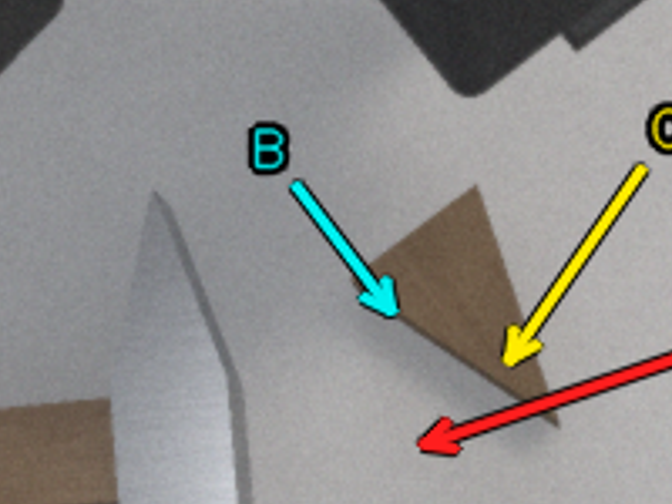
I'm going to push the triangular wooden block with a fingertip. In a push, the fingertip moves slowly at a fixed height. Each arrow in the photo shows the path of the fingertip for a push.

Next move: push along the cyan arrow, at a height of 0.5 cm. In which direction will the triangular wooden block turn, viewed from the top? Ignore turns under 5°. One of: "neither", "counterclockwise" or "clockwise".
counterclockwise
